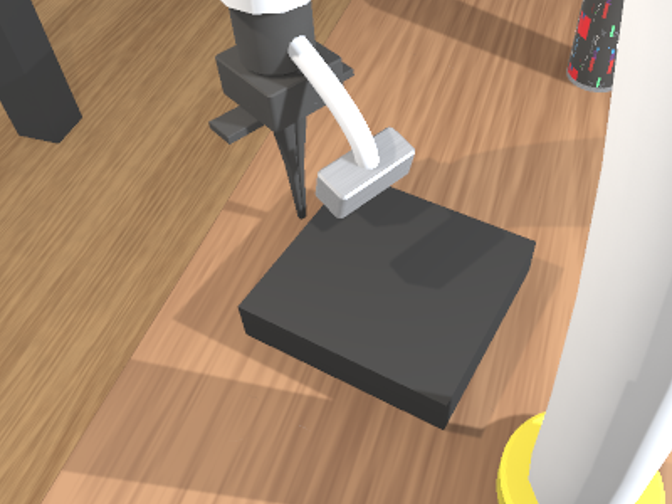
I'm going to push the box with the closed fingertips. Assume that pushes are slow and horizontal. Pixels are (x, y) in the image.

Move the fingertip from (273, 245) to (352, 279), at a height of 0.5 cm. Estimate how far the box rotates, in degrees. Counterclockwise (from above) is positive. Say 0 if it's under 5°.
0
